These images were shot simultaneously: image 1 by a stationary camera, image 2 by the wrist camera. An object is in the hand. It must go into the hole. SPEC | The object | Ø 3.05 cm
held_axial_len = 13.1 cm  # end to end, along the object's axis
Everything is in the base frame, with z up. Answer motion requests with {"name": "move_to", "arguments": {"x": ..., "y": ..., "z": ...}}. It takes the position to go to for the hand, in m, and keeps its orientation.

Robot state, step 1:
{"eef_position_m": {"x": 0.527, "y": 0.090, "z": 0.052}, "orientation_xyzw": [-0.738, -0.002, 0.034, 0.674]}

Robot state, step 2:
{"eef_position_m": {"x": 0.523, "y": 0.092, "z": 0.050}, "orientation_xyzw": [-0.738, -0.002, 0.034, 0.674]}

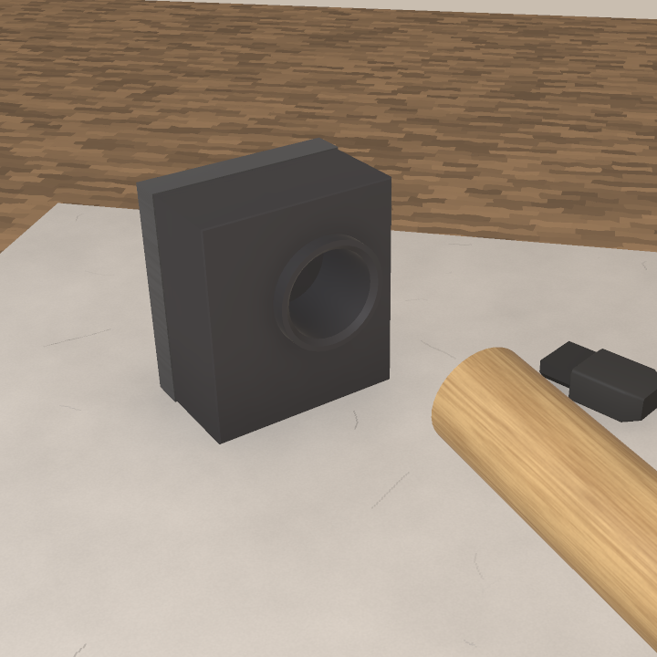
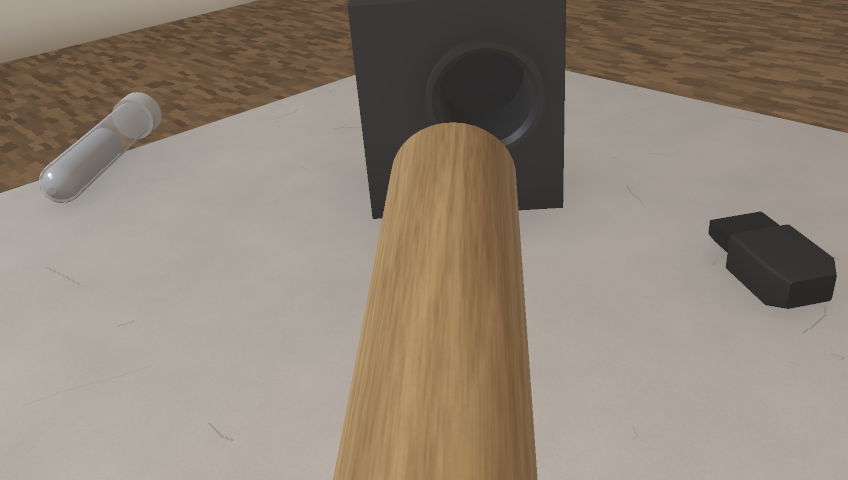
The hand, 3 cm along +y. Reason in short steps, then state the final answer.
Now at {"x": 0.523, "y": 0.092, "z": 0.050}
Move by {"x": 0.000, "y": 0.030, "z": 0.000}
x: 0.523 + 0.000 = 0.523
y: 0.092 + 0.030 = 0.122
z: 0.050 + 0.000 = 0.050
=> {"name": "move_to", "arguments": {"x": 0.523, "y": 0.122, "z": 0.050}}
